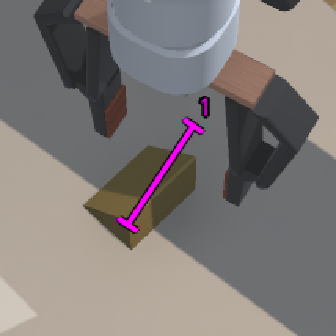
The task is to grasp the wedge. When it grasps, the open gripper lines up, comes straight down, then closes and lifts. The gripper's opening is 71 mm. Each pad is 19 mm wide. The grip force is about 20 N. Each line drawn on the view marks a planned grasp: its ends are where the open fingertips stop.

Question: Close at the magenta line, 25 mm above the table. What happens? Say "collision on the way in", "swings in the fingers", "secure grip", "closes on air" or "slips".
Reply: collision on the way in
